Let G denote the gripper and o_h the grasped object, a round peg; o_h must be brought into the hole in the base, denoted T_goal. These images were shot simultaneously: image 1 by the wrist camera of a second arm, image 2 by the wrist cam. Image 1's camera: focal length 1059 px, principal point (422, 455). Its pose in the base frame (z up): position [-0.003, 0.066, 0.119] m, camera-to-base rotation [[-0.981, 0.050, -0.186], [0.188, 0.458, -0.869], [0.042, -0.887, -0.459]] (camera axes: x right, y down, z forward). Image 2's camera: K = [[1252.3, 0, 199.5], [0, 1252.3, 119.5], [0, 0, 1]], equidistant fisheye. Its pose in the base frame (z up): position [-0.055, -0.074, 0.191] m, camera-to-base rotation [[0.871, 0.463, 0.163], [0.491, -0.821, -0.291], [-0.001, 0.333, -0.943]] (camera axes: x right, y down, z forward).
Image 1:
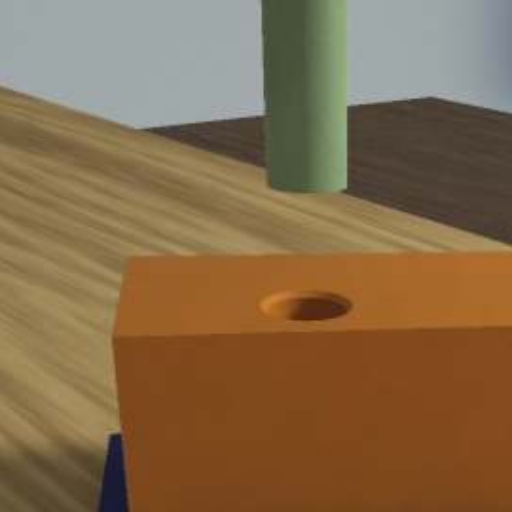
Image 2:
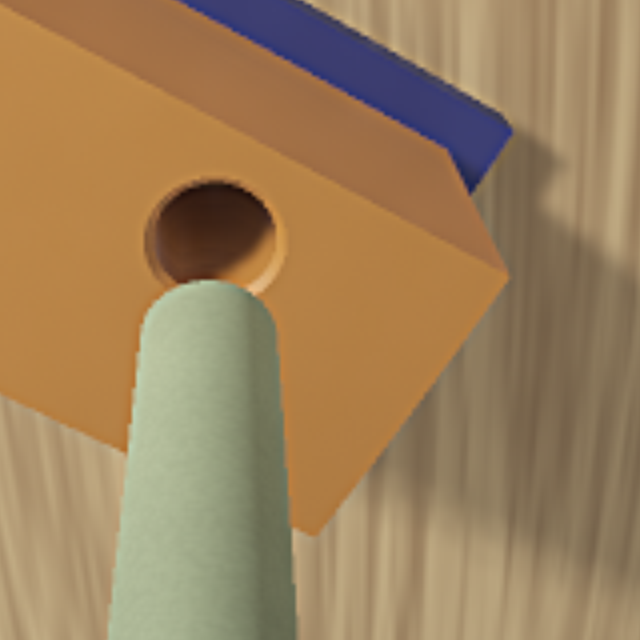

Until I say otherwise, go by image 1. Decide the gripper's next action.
Tilt the round peg's back end 2.1° closer to the camera, pivoting on its tip. Shift the round peg 1 mm closer to the camera. Then push it straight in.
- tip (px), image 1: (307, 185)
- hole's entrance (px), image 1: (307, 304)
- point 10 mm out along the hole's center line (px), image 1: (306, 254)
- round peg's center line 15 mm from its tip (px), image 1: (305, 100)
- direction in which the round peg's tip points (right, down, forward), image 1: [-0.03, 0.90, 0.43]
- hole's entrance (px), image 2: (215, 243)
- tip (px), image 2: (209, 340)
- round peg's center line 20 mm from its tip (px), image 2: (207, 449)
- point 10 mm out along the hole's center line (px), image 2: (216, 279)
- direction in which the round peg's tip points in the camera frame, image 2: [0.02, -0.36, 0.93]
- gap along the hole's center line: 23 mm
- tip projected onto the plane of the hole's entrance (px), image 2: (208, 250)
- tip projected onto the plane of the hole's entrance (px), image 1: (308, 302)
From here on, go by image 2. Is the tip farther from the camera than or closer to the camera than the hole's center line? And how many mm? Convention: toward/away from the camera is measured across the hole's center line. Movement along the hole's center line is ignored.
1 mm farther
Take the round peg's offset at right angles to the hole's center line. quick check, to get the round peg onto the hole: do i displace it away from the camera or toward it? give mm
toward the camera, 1 mm
